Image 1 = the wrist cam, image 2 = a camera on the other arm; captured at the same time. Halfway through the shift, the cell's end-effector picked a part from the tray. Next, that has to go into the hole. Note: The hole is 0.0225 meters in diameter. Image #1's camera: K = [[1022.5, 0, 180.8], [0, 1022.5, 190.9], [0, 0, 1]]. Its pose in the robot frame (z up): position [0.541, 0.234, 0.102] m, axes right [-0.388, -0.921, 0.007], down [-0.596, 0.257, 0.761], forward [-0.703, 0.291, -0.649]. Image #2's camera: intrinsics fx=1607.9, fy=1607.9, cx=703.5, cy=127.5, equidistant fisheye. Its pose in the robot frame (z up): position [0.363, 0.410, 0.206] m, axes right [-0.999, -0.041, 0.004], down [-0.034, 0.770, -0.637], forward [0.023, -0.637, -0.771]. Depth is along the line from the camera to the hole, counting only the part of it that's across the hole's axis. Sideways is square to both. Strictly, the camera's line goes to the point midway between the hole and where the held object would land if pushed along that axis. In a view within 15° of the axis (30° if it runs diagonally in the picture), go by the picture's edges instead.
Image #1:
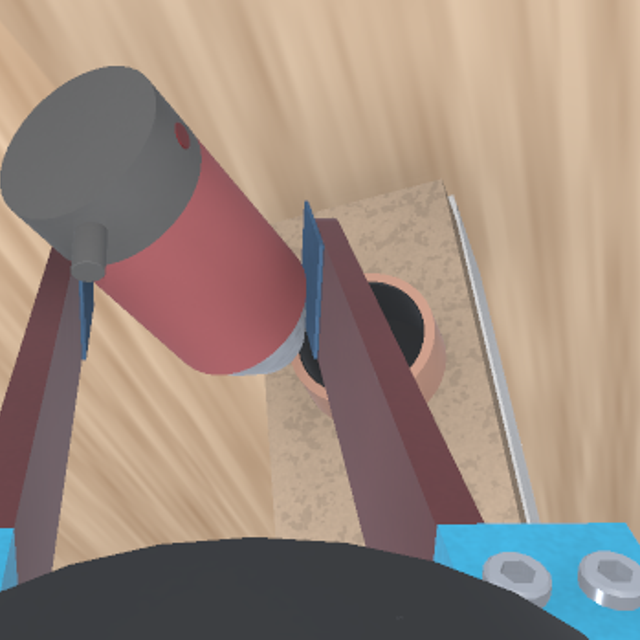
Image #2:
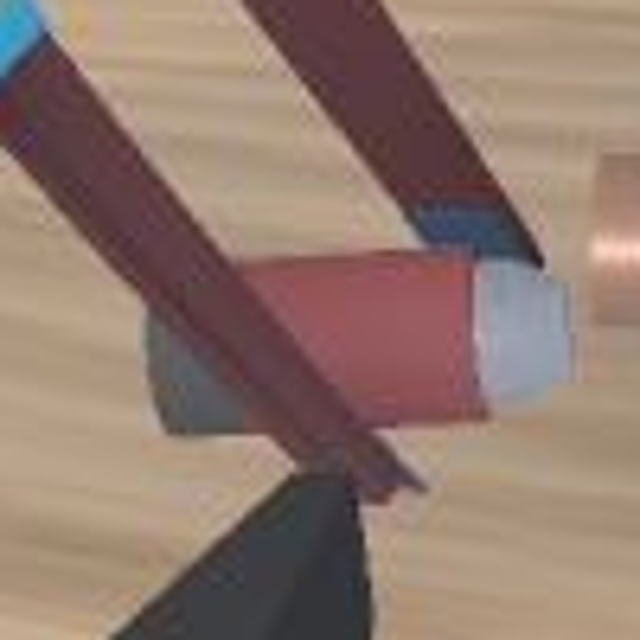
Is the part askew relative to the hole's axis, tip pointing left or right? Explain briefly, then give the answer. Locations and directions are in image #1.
Tip at (270, 340)
50 mm back along its center line: (121, 187)
If it were straight, that would be at (160, 173)
The difference has a component of 41.3 px left
At about 6.68 px/mm, that's 41.3 / 6.68 = 6.2 mm
Its back end leans asin(6.2 / 50) = 7° that way, so its tip points right
So: Right
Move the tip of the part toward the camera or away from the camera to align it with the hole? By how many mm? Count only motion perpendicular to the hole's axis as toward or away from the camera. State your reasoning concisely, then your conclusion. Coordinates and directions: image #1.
Image #1: tip at (270, 340), hole at (359, 335)
Image #2: tip at (569, 327), hole at (598, 239)
Let g be the gap along the axis, d the offset away from image #1's camera, and s the offset to the right in image #1
s ≈ -14.2 mm
In image #1 it looks 6.6 mm out along the axis: 0.55 g + 0.83 d + 0.06 s = 6.6
In image #2 it looks 3.9 mm out along the axis: 1.0 g - 0.05 d - 0.07 s = 3.9
Solving: g = 3.2 mm, d = 6.8 mm
So: Toward, 6.8 mm
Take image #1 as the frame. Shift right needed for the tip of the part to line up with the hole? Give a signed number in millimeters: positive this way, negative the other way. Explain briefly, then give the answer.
Tip at (270, 340), hole at (359, 335)
Gap along the axis ≈ 3.2 mm
Pushed straight in, it lands at (276, 348)
Its miss has a component of 78.0 px left
Scale that way ≈ 5.49 px/mm
Offset = 78.0 / 5.49 = 14.2 mm
So: 14.2
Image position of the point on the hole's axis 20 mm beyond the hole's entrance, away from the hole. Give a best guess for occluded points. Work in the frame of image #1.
(327, 276)
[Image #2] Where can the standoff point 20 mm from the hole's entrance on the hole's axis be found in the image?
(471, 234)
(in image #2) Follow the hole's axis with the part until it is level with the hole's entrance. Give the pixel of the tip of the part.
(590, 328)
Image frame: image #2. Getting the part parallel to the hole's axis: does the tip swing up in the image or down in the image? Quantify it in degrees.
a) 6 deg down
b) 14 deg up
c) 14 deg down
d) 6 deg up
a
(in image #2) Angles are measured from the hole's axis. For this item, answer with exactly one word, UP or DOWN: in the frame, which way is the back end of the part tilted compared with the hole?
DOWN
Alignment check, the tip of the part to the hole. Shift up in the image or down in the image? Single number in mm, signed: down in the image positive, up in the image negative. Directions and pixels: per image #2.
-13.7
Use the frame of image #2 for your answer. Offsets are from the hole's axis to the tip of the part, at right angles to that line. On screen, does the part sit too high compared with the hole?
No
